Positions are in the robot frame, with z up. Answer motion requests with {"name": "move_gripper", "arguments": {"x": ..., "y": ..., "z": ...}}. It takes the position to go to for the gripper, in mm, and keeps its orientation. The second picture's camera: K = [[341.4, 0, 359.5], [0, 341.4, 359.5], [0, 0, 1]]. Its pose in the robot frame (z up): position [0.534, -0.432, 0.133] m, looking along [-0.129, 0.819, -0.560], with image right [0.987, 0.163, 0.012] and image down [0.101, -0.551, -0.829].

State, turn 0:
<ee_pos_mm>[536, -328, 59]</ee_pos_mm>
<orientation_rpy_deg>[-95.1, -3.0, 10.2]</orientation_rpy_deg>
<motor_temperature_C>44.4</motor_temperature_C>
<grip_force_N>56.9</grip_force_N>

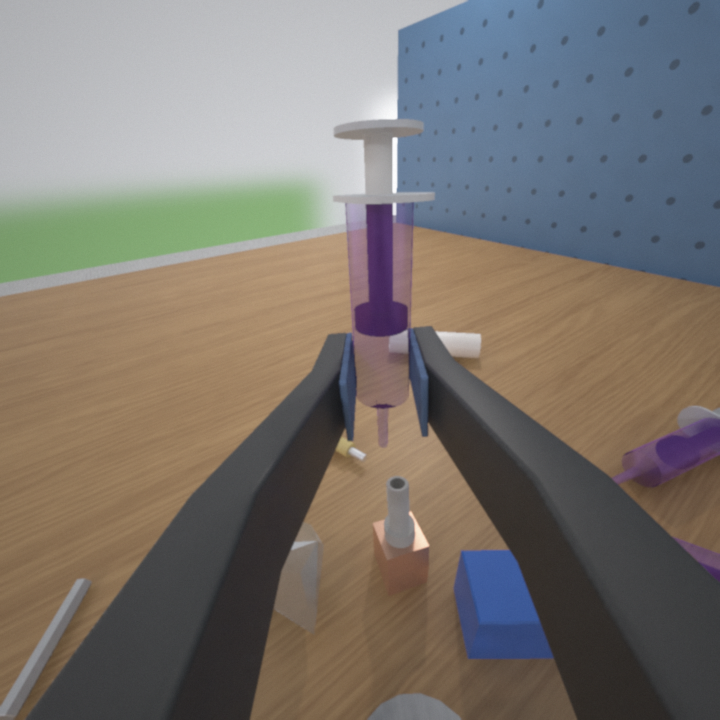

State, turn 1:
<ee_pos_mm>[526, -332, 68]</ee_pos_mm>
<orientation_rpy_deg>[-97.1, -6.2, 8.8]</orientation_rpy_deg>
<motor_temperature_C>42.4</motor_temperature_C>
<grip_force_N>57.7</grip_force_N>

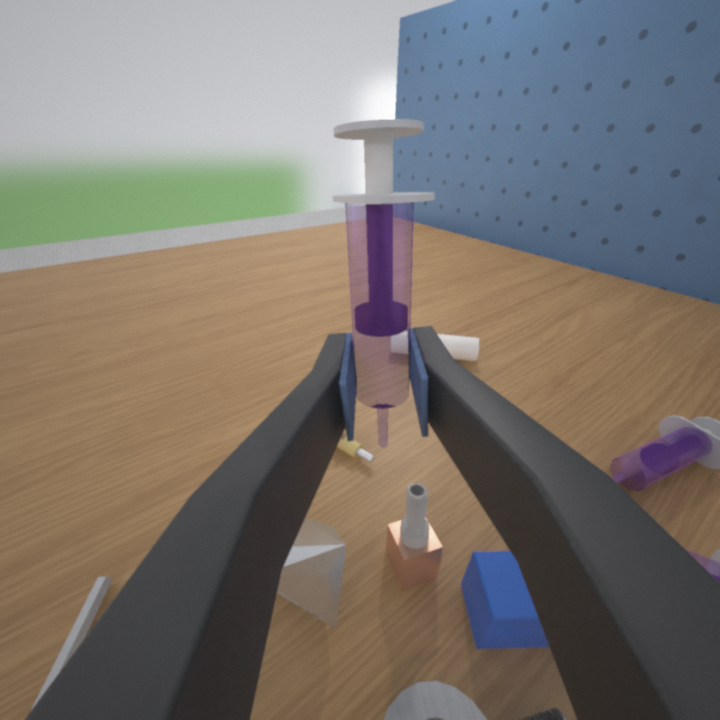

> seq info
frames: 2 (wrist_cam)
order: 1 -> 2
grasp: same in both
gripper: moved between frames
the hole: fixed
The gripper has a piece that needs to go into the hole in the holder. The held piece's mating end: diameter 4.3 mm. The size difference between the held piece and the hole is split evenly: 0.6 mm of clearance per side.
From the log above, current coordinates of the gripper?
[526, -332, 68]
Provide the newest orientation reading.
[-97.1, -6.2, 8.8]
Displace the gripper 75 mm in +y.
{"name": "move_gripper", "arguments": {"x": 526, "y": -257, "z": 68}}
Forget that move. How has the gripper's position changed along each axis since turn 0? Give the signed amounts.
[-10, -4, 9]
